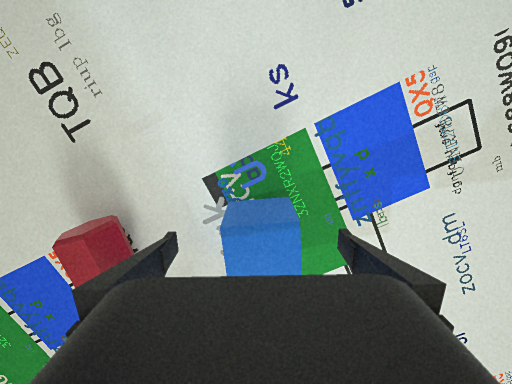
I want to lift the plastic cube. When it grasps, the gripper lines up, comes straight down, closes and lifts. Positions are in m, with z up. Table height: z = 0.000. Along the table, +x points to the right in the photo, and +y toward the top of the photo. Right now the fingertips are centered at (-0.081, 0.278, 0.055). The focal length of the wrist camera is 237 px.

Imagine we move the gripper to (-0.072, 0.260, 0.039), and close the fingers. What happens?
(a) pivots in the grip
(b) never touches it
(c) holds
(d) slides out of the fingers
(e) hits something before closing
c

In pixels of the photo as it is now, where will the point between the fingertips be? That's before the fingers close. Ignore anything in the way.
(269, 253)

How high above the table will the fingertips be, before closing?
0.039 m

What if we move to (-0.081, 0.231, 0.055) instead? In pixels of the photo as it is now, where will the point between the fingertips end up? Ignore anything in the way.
(257, 304)

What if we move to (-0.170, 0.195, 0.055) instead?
(128, 348)
